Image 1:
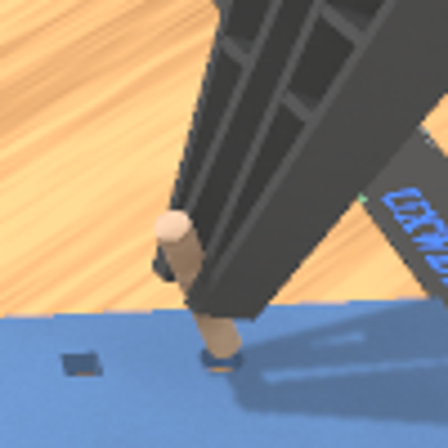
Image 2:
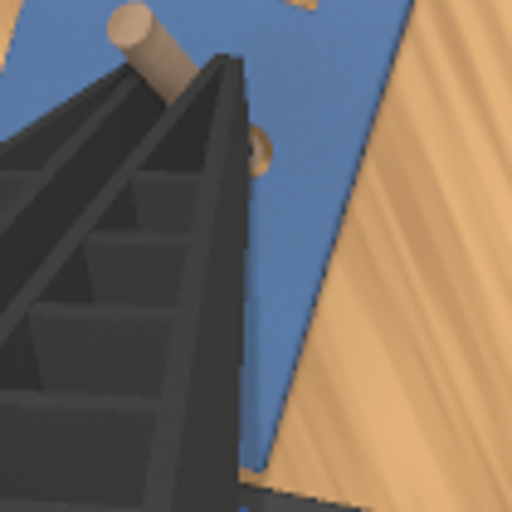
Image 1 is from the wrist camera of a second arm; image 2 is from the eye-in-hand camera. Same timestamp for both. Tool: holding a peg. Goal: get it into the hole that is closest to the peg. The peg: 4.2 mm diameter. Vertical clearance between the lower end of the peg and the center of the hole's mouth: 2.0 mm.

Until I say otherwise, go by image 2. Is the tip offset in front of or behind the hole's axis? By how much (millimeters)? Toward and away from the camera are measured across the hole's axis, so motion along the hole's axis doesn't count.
0 mm
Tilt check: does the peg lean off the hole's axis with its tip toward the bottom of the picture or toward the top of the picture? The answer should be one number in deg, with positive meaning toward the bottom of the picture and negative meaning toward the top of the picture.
29
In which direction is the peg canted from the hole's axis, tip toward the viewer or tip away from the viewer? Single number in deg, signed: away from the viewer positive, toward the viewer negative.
-1
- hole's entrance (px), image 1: [221, 358]
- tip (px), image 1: [224, 343]
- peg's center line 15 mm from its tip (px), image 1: [195, 278]
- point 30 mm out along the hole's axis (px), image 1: [251, 152]
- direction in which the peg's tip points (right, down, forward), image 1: [0.39, 0.51, 0.77]
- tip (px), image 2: [242, 155]
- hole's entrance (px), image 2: [245, 151]
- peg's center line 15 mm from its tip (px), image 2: [182, 85]
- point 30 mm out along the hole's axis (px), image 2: [151, 174]
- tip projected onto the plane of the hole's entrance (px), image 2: [247, 153]
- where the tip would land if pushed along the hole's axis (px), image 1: [222, 356]
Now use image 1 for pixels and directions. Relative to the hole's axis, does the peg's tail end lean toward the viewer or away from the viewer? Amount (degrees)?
24° toward
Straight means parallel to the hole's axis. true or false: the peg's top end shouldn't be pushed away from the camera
false
